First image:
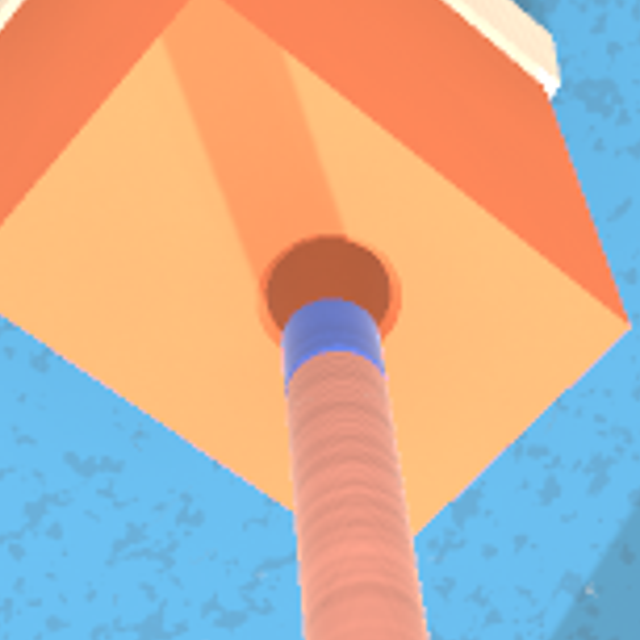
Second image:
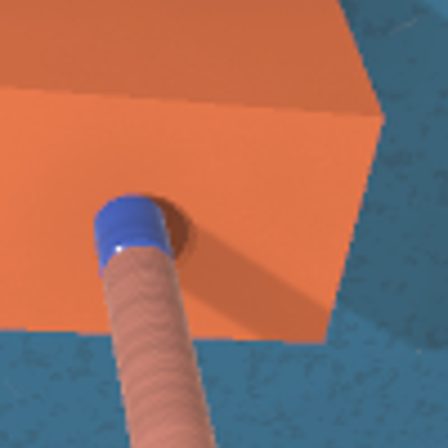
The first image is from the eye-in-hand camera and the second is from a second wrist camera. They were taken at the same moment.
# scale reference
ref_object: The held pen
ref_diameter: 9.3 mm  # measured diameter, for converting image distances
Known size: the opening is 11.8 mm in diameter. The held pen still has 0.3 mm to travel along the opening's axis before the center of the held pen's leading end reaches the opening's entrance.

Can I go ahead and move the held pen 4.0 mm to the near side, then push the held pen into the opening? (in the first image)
Not yet. Tilt the held pen's tail end 2 degrees to the far side, pivoting on its leading end. Then make that move, and guide it straight in.
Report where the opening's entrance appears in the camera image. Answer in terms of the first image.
[329, 299]
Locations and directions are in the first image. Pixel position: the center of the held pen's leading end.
[330, 338]
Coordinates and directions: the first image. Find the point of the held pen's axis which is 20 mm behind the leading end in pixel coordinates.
[342, 444]
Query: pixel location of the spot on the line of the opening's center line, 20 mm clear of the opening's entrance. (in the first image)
[344, 411]
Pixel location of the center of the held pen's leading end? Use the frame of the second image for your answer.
[128, 220]
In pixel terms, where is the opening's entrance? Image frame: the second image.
[145, 239]
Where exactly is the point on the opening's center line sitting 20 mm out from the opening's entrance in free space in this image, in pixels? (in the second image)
[161, 335]
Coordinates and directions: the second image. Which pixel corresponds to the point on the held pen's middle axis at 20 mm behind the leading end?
[148, 319]
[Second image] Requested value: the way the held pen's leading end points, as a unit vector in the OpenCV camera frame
[-0.16, -0.76, 0.63]
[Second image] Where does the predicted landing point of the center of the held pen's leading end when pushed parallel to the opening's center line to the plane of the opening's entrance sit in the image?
[127, 219]
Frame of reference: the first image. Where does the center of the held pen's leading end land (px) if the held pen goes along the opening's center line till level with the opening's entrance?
[329, 337]
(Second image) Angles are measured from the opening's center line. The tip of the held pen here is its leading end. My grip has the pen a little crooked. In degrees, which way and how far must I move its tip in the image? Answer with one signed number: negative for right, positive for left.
-2°
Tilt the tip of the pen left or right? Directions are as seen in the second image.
Right
